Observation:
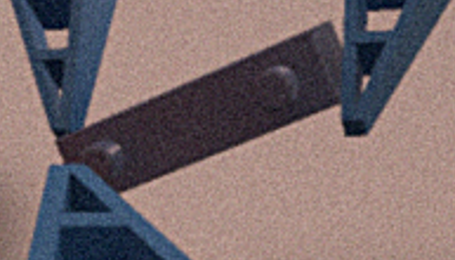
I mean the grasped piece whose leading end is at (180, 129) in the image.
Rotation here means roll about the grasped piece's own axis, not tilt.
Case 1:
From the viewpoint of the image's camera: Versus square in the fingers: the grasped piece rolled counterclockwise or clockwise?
Counterclockwise
